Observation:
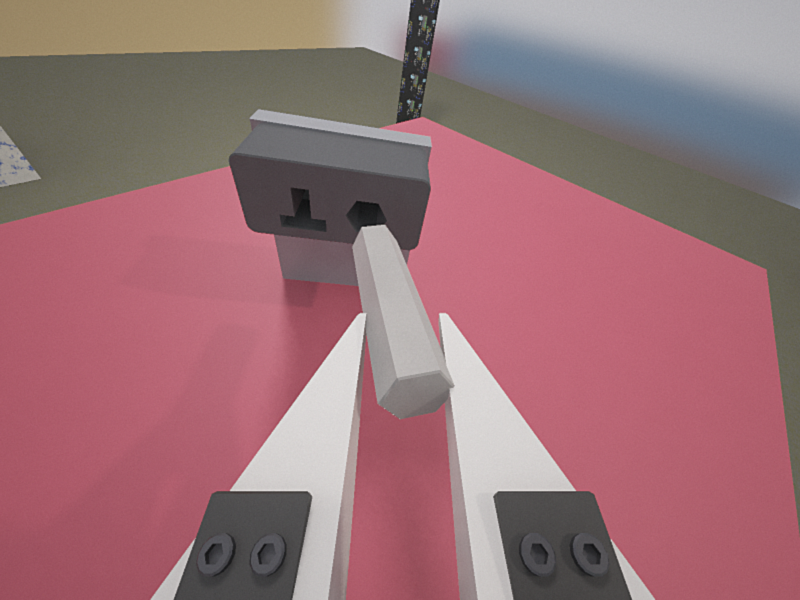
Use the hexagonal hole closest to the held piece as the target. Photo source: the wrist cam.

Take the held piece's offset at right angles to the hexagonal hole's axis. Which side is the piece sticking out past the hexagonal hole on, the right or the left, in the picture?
right
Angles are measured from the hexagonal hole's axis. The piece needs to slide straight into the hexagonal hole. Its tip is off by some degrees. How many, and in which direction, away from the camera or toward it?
12 degrees, away from the camera.
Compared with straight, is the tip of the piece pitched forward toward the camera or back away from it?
The tip is pitched back away from the camera.
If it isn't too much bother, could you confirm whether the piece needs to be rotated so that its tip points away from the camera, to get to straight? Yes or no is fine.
No
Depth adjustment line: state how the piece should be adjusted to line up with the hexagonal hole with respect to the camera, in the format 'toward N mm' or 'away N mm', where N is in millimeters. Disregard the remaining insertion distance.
away 4 mm
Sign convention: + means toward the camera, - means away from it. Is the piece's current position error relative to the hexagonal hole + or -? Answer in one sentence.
The error is +.
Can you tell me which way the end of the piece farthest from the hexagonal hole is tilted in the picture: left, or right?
Right
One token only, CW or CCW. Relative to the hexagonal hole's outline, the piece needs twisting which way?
CW
